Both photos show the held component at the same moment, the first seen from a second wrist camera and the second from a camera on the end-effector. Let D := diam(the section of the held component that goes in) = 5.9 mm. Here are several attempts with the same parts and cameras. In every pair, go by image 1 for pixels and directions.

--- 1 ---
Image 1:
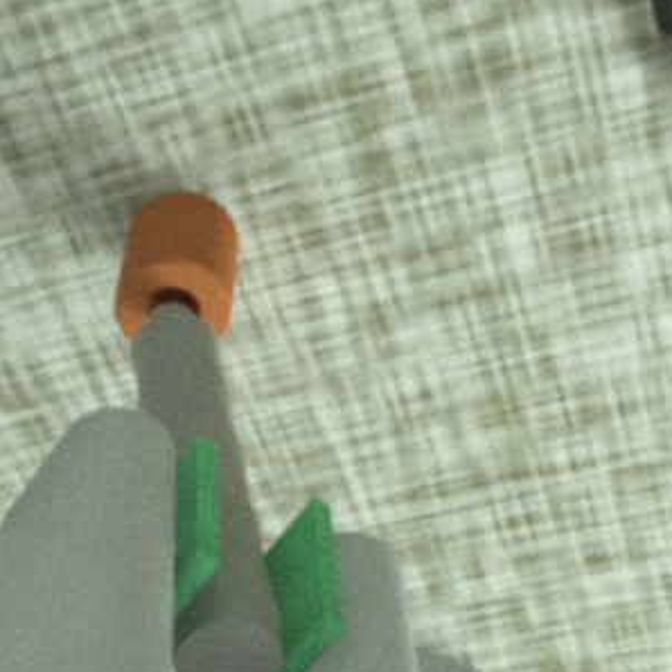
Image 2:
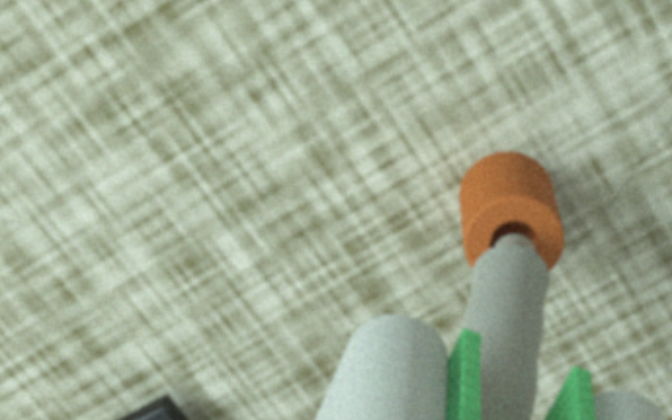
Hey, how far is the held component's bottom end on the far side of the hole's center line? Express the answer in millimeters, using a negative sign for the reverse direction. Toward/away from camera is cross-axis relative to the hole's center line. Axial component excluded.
0
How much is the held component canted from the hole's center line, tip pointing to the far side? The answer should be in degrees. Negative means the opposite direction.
5.5
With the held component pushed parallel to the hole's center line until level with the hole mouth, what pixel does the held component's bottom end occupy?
[171, 311]
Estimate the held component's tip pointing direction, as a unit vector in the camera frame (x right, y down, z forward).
[-0.07, -0.55, 0.83]

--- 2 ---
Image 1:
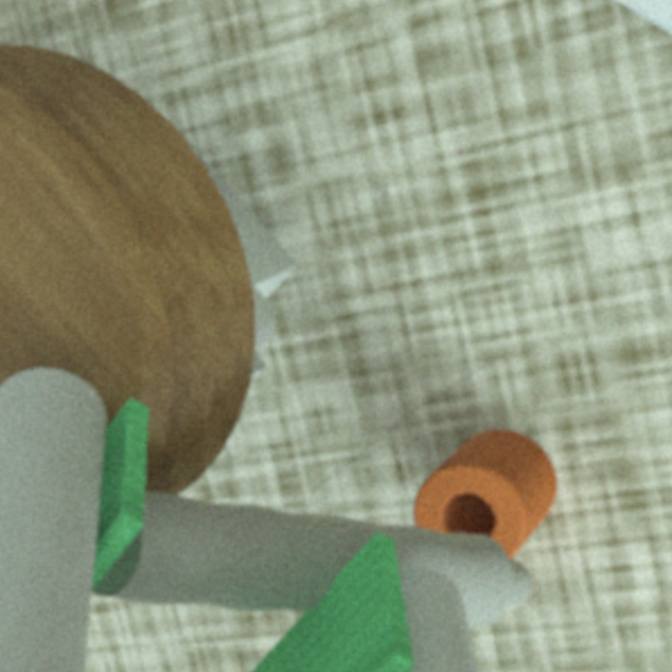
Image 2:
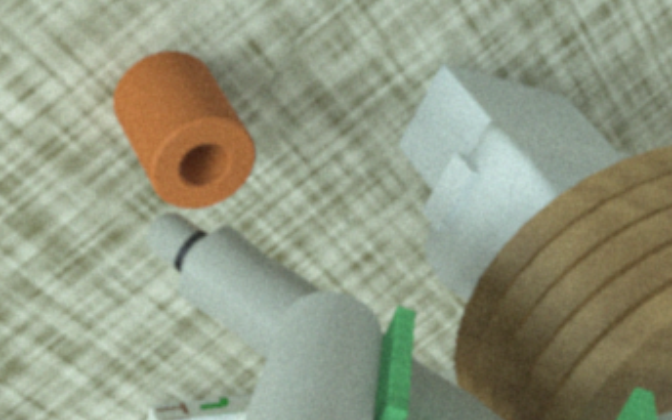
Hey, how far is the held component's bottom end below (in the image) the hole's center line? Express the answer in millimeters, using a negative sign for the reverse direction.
3
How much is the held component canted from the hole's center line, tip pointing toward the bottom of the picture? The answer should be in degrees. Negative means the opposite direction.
17.6
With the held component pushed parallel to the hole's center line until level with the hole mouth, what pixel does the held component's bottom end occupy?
[537, 555]
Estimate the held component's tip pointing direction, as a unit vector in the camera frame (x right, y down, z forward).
[0.75, 0.12, 0.65]
